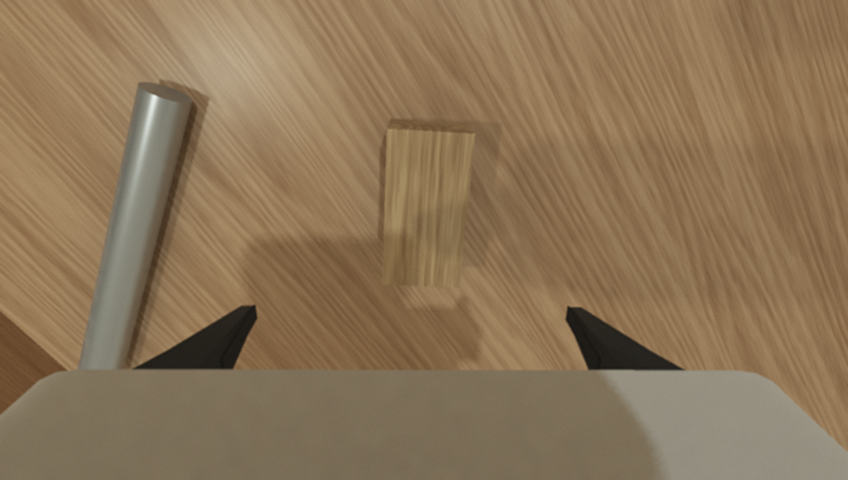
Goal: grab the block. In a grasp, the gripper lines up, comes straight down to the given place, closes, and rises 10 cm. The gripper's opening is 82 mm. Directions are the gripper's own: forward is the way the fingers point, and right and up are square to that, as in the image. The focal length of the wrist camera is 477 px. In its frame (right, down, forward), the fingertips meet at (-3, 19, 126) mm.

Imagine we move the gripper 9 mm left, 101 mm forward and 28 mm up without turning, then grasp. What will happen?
It's held firmly, and lifts cleanly.

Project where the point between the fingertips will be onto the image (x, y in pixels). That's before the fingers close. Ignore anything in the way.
(394, 138)

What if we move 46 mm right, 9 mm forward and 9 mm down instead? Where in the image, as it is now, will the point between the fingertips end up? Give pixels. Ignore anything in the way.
(570, 323)
